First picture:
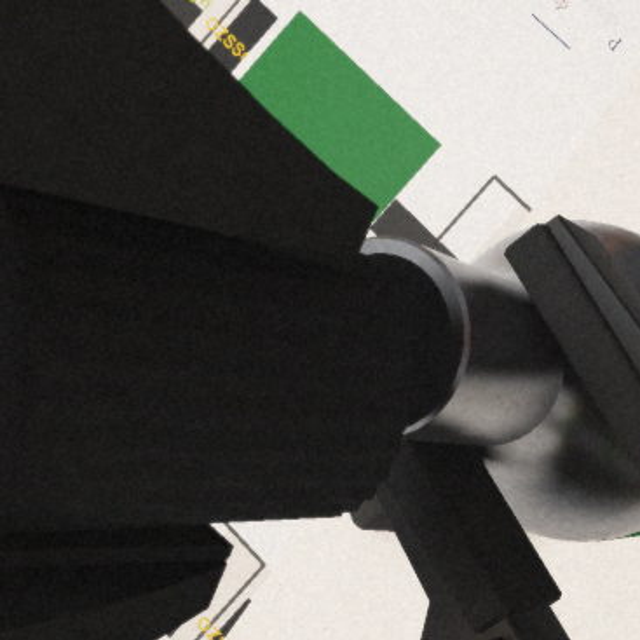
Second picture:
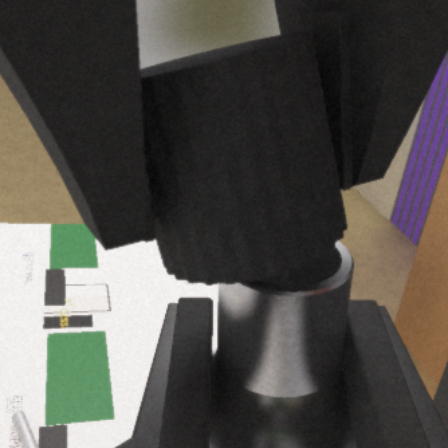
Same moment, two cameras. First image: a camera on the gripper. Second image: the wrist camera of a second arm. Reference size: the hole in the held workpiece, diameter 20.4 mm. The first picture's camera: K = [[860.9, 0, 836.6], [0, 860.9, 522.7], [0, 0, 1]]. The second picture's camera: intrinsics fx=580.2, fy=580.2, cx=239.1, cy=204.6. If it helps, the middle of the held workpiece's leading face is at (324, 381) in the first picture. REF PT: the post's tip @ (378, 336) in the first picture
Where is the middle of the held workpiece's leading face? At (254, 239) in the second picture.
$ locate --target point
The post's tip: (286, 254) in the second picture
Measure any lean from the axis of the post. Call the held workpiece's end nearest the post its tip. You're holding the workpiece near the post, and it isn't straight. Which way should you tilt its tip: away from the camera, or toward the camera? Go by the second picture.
away
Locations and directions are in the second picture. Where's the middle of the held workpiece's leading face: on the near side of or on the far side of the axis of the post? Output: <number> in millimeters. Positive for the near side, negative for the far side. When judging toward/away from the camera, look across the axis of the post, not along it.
3
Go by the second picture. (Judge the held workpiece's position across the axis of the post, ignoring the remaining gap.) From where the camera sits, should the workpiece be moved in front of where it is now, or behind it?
behind
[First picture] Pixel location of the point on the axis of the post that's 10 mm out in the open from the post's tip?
(292, 315)
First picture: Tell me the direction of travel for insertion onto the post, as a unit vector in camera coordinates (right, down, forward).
[0.21, -0.04, 0.98]
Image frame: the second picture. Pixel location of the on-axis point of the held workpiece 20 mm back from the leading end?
(218, 94)
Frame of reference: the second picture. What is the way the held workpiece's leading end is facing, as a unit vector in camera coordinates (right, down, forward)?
[0.23, 0.92, 0.31]
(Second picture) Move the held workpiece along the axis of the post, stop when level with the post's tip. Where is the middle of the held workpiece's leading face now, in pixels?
(253, 263)
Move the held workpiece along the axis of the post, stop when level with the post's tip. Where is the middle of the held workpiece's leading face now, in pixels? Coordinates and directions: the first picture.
(355, 385)
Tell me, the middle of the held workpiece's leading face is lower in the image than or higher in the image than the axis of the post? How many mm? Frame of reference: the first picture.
Lower, 5 mm
